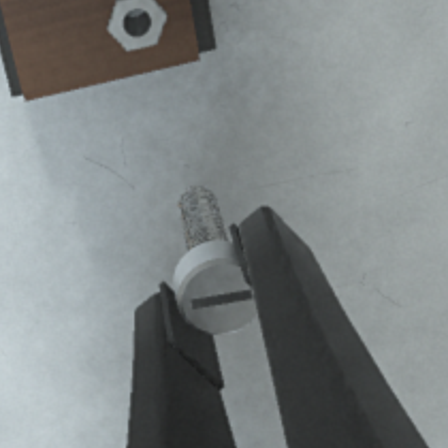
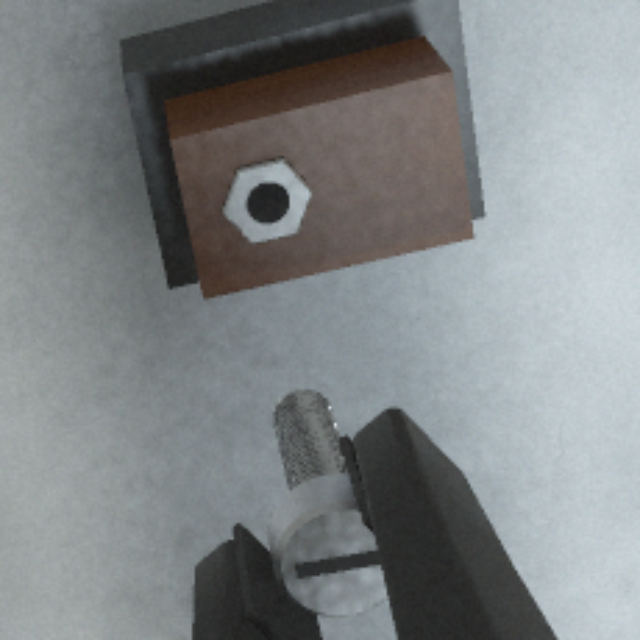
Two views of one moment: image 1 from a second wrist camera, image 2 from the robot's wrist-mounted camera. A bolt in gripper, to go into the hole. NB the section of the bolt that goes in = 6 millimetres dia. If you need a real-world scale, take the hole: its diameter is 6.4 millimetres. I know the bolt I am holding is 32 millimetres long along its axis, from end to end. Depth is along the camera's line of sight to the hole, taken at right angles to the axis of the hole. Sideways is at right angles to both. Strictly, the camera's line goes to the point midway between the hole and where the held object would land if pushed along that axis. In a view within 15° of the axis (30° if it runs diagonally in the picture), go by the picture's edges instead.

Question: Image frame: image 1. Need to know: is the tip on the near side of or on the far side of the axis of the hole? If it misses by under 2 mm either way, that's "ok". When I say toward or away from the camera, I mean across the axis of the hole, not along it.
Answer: Far side

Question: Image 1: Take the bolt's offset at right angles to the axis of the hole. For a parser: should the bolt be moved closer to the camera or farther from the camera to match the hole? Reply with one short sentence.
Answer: It should be moved closer to the camera.

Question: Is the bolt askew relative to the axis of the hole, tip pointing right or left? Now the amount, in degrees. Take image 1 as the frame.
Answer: 0.0°

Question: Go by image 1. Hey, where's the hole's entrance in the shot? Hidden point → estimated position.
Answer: x=137, y=23

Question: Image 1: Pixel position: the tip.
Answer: x=197, y=202

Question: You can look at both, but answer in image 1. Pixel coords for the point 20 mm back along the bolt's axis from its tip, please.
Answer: x=211, y=259

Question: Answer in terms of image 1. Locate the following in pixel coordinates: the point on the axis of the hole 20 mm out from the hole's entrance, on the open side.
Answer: x=142, y=48

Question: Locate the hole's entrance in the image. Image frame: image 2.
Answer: x=268, y=203

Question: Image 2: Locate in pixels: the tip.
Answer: x=302, y=414

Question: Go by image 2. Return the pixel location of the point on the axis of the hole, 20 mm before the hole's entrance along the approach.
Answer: x=281, y=245

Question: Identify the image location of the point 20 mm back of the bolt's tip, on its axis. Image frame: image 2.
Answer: x=325, y=501

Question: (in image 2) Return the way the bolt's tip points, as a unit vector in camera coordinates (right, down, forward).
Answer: [0.07, -0.48, 0.87]

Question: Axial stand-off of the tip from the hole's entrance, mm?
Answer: 89 mm

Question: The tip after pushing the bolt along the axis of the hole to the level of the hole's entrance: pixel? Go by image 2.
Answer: x=237, y=170

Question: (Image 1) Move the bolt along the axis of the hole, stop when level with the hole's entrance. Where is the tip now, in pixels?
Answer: x=157, y=44
